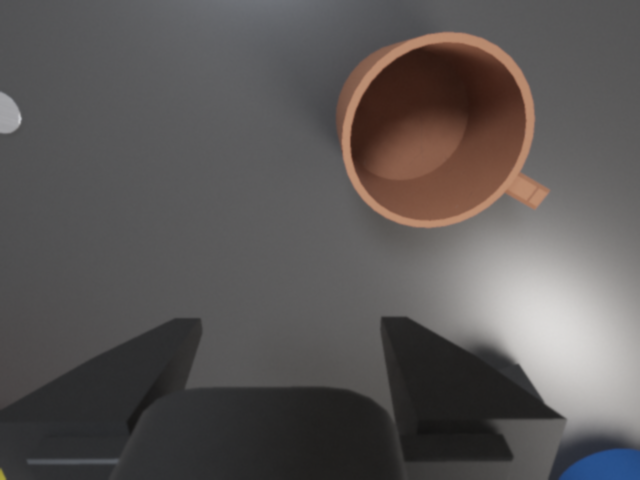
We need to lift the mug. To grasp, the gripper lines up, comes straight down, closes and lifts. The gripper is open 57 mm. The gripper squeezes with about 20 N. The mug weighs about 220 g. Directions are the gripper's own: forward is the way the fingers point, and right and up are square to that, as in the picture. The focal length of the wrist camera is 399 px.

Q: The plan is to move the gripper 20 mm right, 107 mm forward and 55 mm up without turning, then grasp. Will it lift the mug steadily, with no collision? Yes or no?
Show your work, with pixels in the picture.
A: Open fingertips: [284, 108] and [396, 107]
Their height above the table: 49 mm
Way in: clear.
The fingers overlap it by 30 mm from their tips.
Width at the pads: 7 mm
Once gripped, the pads press on it head-on.
Weight: about 220 g
Center of mass: [423, 129], 46 mm horizontally from the middle of where it's gripped
The pads can hold that.
Answer: Yes

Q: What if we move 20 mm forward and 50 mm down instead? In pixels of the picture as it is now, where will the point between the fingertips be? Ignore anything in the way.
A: [298, 395]

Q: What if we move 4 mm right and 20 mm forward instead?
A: [305, 290]

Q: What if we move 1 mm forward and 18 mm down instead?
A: [293, 364]
